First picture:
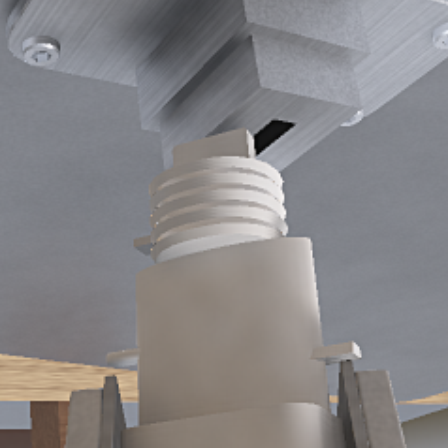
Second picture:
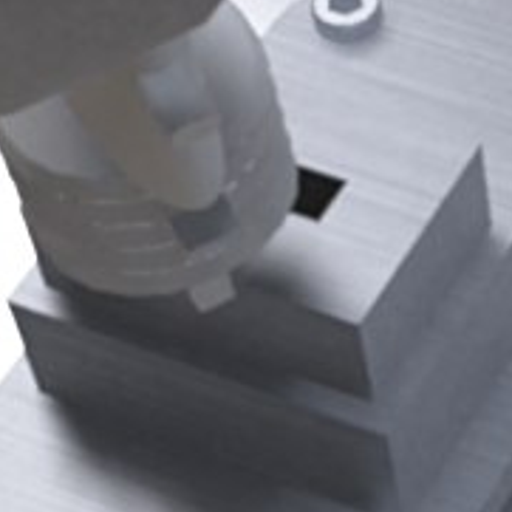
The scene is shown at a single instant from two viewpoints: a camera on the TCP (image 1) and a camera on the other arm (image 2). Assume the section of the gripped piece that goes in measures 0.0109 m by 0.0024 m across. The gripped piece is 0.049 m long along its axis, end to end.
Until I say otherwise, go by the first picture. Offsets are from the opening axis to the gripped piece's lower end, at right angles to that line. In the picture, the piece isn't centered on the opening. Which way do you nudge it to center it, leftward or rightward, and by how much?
Rightward, 6.4 mm
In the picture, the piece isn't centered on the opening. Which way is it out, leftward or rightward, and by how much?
Leftward, 6.4 mm
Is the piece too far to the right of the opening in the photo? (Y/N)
N
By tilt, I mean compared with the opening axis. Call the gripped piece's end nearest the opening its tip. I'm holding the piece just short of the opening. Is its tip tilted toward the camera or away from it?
Away from the camera.
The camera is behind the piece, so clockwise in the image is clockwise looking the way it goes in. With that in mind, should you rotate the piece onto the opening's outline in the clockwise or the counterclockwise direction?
Rotate it in the counterclockwise direction.
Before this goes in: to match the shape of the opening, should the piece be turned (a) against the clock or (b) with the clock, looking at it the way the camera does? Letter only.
a
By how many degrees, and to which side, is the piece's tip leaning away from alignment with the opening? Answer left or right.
4 degrees, right
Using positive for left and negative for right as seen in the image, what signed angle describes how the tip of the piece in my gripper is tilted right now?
-4°
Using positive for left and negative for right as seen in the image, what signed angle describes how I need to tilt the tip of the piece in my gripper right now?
4°
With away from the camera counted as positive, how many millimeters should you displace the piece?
4.9 mm
